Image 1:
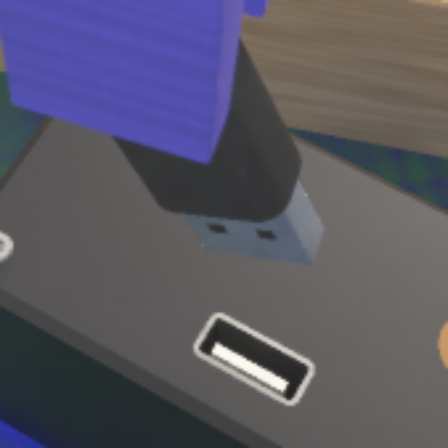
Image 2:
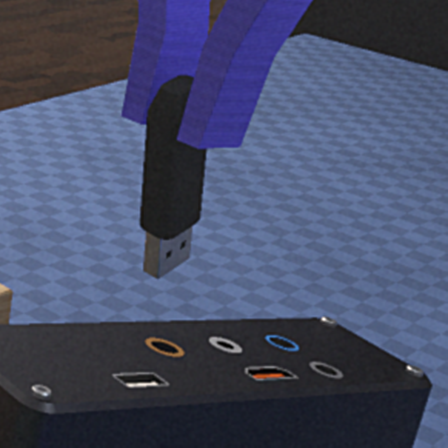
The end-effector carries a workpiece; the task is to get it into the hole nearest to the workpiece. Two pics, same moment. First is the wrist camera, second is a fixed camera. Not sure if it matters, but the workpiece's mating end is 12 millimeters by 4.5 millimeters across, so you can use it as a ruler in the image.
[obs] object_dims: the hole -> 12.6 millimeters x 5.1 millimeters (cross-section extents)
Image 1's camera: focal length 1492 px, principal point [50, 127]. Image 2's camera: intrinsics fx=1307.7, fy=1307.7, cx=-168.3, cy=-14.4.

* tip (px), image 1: [264, 239]
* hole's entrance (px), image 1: [253, 358]
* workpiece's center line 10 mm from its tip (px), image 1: [234, 190]
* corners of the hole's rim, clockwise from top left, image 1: [217, 316], [310, 367], [291, 402], [197, 350]
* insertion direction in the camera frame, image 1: [0.02, 0.51, 0.86]
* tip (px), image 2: [166, 265]
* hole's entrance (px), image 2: [140, 379]
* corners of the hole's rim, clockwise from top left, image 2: [114, 375], [152, 373], [167, 384], [128, 386]
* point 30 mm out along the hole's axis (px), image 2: [173, 262]
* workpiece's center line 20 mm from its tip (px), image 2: [172, 193]
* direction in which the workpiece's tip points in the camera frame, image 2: [0.04, 0.90, 0.43]
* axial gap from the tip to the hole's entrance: 29.2 mm
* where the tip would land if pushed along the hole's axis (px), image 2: [134, 379]
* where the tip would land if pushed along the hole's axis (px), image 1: [240, 349]
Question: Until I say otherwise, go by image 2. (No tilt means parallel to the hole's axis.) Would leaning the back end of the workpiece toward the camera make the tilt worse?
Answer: Yes
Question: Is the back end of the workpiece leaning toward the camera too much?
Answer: Yes
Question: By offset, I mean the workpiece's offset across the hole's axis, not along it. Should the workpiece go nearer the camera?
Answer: No
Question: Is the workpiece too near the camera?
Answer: Yes
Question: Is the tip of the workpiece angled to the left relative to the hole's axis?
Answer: no
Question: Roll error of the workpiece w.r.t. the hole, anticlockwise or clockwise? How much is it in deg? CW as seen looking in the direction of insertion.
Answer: 11.3 degrees anticlockwise
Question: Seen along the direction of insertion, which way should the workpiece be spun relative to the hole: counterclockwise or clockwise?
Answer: It should be spun clockwise.
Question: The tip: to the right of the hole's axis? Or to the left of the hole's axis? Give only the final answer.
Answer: left
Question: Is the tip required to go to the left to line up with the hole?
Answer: no
